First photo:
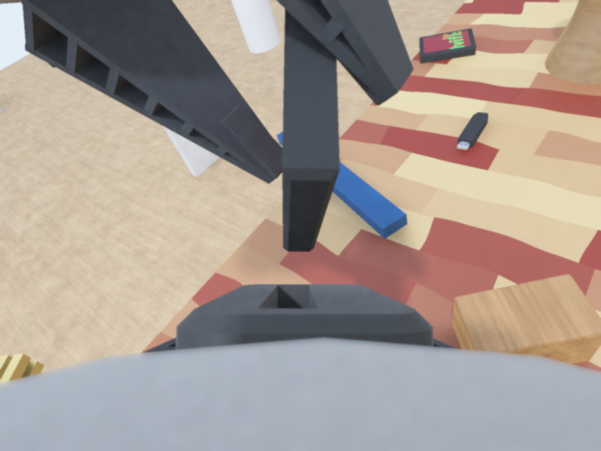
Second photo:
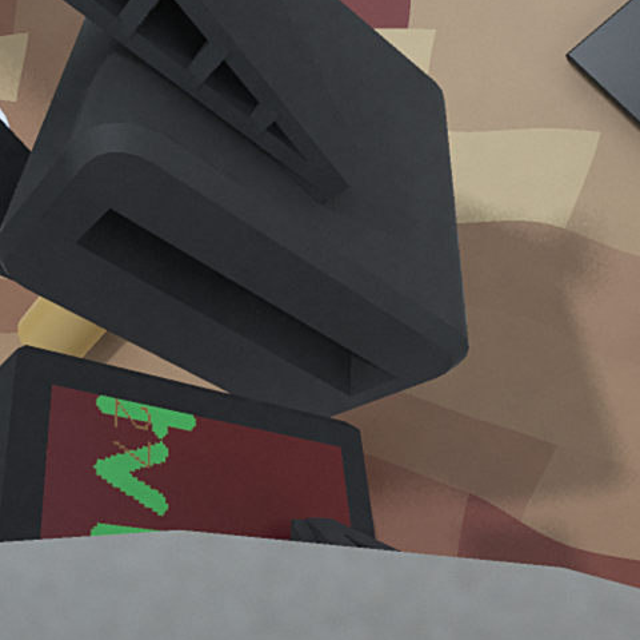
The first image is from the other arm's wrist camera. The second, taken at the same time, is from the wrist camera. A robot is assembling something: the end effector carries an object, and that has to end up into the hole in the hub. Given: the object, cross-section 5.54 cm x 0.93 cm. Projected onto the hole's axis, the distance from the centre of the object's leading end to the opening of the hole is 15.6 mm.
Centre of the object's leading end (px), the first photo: x=302, y=226
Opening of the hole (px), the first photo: x=291, y=293
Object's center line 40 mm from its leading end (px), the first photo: x=302, y=78
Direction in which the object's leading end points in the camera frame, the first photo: [0.00, 0.96, -0.29]
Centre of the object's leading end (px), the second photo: x=191, y=394
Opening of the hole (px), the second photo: x=246, y=315
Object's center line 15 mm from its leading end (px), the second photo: x=194, y=502
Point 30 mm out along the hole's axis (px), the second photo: x=223, y=503
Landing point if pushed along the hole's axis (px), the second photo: x=206, y=305
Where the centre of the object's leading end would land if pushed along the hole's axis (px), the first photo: x=302, y=295
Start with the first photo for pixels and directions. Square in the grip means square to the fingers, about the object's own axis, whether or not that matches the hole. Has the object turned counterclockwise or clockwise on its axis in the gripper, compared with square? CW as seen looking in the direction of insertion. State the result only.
Clockwise
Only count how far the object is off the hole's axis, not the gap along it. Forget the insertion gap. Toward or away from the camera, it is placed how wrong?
Too much toward the camera
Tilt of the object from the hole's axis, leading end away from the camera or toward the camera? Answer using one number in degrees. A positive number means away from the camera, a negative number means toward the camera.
-12
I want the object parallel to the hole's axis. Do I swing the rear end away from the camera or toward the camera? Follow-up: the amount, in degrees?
Toward, 12°
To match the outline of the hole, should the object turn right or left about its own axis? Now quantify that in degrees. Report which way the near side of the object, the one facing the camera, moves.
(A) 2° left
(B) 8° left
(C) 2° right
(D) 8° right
A
